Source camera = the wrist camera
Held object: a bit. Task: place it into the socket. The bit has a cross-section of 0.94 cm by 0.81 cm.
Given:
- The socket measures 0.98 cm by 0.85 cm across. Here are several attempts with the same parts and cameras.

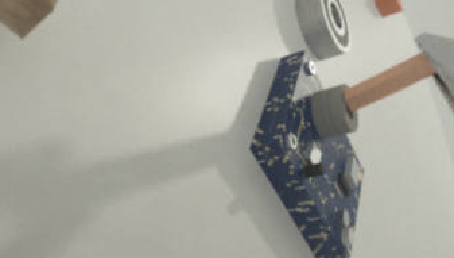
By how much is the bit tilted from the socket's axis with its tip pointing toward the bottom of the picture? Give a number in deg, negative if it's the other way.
+9

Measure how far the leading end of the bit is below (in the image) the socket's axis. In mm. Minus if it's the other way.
-3

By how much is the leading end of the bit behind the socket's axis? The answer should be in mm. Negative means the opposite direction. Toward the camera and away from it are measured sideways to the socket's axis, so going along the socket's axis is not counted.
-2

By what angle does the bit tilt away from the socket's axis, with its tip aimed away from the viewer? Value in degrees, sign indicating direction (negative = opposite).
+6

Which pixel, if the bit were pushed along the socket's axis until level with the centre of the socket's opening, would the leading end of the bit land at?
[346, 101]

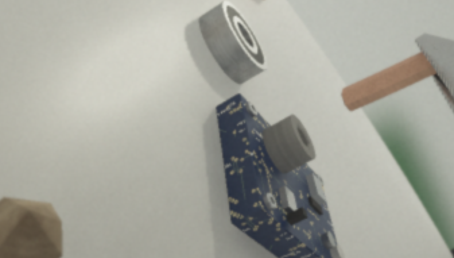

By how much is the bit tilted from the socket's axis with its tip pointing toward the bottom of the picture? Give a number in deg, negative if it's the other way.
-6

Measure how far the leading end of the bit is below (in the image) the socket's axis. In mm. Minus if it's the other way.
-4

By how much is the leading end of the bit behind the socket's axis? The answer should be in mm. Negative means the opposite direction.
+3

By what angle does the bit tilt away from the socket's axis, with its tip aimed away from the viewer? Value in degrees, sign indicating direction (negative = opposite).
+8

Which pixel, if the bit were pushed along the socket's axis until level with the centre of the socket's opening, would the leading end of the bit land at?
[300, 126]

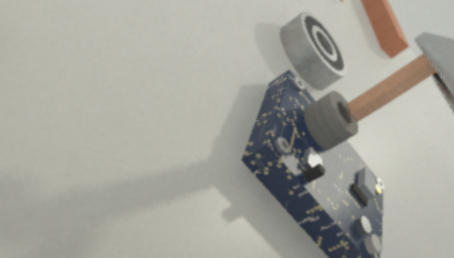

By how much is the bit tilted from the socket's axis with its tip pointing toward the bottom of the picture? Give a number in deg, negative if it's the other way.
0

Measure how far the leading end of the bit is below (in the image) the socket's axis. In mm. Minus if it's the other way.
+2

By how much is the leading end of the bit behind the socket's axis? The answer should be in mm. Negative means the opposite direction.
+1

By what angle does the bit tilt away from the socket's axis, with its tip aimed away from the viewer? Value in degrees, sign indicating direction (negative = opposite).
0

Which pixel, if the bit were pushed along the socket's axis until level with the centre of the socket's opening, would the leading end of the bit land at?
[347, 115]

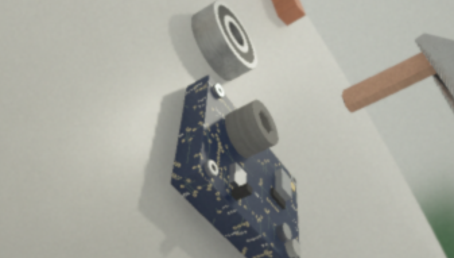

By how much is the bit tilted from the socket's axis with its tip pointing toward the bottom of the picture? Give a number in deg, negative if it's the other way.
-3

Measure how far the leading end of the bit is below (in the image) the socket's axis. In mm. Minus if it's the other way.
+7

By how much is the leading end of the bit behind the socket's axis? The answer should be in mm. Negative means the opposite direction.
+6

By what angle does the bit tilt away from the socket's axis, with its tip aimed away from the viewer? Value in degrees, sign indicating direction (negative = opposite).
+4

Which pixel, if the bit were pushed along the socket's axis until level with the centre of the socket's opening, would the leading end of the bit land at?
[277, 136]

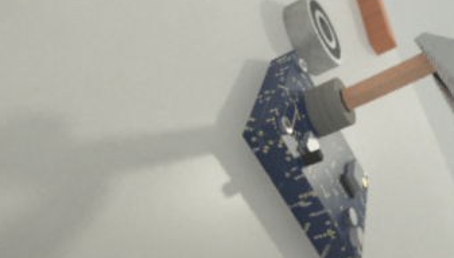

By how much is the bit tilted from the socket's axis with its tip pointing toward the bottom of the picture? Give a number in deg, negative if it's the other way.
0

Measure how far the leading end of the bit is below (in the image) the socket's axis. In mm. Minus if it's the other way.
0

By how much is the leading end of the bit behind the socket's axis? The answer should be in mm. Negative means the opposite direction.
0

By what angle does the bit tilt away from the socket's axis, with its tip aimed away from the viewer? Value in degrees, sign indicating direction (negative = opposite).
0

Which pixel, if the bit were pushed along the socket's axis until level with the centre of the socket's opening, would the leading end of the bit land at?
[345, 100]

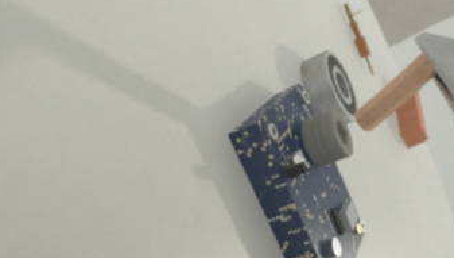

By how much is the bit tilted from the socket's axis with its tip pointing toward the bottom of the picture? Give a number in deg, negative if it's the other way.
+17

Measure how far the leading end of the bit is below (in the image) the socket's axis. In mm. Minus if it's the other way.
0

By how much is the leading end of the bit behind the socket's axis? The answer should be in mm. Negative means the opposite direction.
+4

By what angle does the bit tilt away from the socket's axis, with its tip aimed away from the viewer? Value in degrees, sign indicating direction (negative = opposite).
+5

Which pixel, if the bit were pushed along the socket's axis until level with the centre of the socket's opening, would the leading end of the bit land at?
[345, 129]

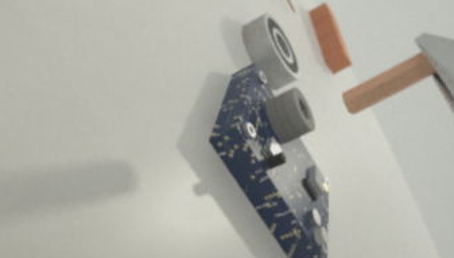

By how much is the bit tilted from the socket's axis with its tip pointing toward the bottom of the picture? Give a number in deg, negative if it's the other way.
0

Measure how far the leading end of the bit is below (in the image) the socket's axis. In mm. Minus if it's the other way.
+6

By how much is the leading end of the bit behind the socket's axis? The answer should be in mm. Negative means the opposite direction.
-11

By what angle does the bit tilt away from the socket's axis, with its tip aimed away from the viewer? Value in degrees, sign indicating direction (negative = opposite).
0

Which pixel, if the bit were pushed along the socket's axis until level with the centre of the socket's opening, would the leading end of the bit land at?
[303, 125]

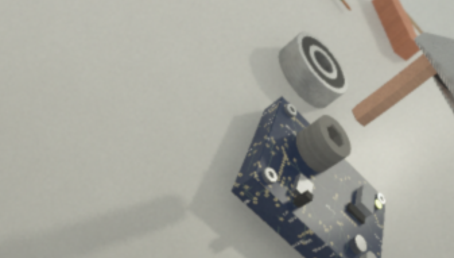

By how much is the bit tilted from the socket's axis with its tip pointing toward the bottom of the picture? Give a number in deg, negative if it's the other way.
0

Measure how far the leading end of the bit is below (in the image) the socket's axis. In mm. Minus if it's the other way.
-1

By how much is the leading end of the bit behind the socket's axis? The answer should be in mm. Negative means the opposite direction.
+1

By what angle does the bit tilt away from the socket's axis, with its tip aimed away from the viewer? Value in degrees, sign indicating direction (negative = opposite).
0

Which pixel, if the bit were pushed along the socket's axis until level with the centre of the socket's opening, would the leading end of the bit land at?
[336, 133]
